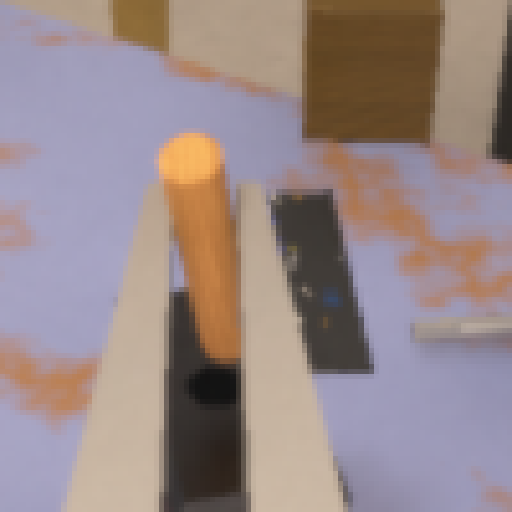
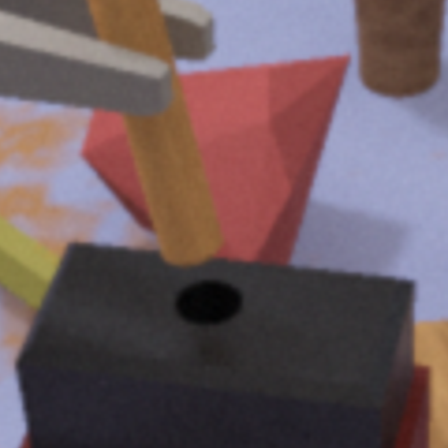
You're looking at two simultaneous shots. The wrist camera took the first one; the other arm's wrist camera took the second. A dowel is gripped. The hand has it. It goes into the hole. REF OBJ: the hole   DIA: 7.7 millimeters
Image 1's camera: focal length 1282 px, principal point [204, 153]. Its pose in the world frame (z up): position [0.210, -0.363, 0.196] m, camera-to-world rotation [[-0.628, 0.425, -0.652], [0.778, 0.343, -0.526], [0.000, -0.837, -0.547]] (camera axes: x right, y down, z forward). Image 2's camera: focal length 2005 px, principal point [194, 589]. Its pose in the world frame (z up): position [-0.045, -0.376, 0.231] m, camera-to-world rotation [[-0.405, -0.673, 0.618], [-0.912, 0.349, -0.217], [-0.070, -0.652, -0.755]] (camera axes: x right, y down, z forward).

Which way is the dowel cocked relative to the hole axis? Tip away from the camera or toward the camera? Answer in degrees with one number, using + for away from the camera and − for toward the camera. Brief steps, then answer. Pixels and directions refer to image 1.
If it were straight, the dowel would be seen about 49° from end-on
It's seen about 33° from end-on
Its upper end leans 49 - 33 = 16° toward the camera, so its tip points away from the camera
=> 16
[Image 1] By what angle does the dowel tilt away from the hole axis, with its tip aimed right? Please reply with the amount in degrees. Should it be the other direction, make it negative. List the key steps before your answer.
Tip at [229, 341]
30 mm back along its center line: [196, 189]
If it were straight, that would be at [231, 137]
The difference has a component of 34.2 px left
At about 9.18 px/mm, that's 34.2 / 9.18 = 3.7 mm
Its upper end leans asin(3.7 / 30) = 7° that way, so its tip points right
=> 7
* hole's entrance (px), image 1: [216, 386]
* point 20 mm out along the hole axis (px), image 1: [217, 262]
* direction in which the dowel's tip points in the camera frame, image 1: [0.13, 0.65, 0.75]
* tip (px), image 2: [194, 254]
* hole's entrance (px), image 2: [208, 302]
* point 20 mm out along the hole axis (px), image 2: [196, 157]
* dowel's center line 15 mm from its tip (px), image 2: [159, 127]
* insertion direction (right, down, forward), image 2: [0.07, 0.65, 0.76]
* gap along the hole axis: 8.0 mm
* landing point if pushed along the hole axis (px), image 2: [199, 310]
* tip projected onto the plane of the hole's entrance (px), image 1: [228, 388]
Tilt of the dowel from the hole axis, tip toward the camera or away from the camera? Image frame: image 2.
toward
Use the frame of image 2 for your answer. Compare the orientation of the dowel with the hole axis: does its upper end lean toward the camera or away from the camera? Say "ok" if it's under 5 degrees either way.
away
